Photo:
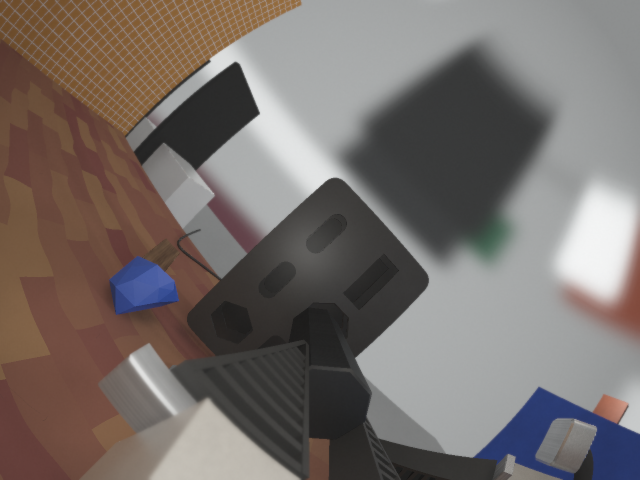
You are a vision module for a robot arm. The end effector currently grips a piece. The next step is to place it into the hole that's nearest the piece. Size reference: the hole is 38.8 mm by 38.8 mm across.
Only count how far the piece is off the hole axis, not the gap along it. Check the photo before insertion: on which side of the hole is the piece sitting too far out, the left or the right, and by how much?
The left, 7 mm
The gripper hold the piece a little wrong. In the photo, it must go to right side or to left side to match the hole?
Right side
